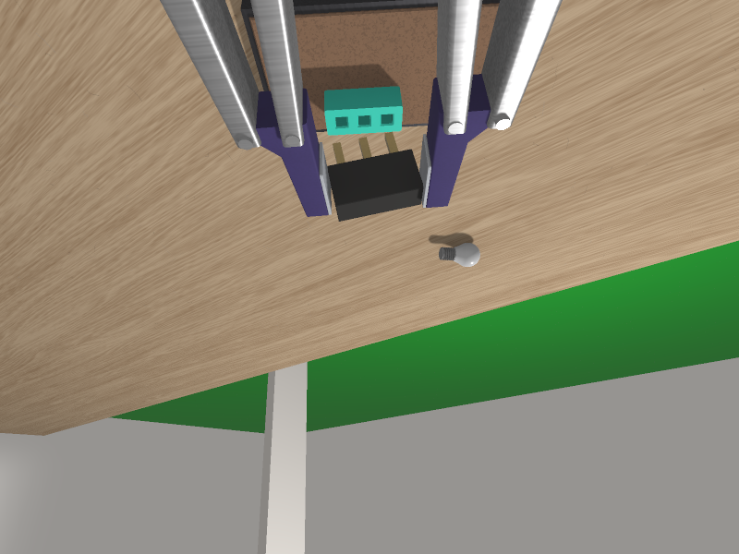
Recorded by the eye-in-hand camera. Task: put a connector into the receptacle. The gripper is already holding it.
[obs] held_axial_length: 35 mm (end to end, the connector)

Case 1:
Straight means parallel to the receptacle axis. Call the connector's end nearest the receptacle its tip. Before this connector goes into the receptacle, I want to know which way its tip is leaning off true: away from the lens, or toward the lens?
Toward the lens
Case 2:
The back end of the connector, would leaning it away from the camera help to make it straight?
No
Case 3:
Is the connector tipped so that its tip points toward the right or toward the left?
Its tip points toward the left.
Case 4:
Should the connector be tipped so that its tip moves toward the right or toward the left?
Its tip should move toward the right.
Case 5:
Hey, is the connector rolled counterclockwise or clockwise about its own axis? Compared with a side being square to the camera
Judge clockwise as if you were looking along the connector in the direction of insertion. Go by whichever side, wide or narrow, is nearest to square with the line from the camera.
Clockwise
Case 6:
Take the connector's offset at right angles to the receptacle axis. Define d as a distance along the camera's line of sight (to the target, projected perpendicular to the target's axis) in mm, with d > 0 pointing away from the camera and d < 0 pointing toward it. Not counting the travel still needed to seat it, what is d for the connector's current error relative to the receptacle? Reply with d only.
-17
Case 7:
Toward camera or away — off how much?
17 mm toward the camera.
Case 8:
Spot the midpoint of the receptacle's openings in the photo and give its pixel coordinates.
[364, 121]
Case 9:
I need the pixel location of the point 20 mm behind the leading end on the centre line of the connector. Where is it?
[372, 176]
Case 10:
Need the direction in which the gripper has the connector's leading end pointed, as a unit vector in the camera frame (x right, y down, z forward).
[-0.22, -0.91, 0.37]
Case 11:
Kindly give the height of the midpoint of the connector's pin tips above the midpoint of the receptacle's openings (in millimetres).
32
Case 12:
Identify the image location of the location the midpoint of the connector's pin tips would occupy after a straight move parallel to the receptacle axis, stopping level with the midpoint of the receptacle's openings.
[359, 94]
